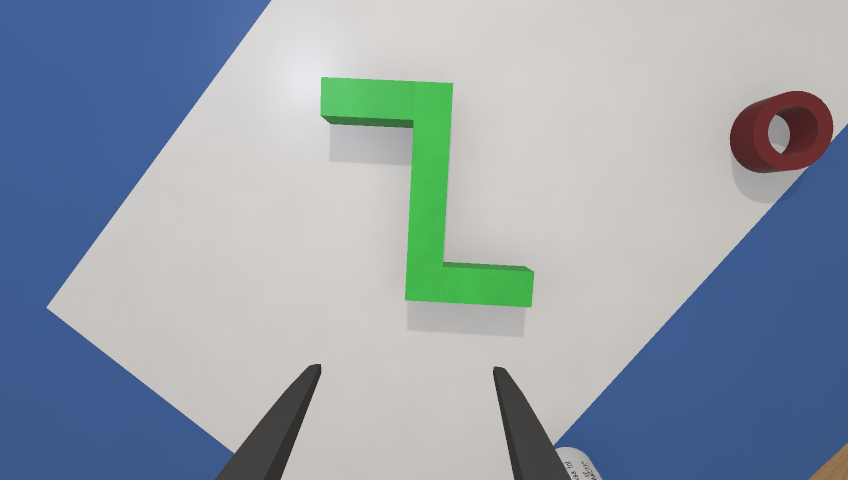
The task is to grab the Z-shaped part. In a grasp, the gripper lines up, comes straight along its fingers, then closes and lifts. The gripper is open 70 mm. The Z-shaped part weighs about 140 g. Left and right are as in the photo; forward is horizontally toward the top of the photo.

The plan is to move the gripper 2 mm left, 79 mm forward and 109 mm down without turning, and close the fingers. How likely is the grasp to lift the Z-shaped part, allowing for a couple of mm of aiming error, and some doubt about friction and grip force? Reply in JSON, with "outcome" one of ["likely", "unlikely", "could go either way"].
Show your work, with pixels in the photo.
Open fingertips: (363, 188) and (465, 189)
Their height above the table: 15 mm
Way in: clear.
The fingers overlap it by 10 mm from their tips.
Width at the pads: 24 mm
Once gripped, the pads press on it head-on.
Weight: about 140 g
Center of mass: (428, 195)
The pads can hold that.
Answer: {"outcome": "likely"}
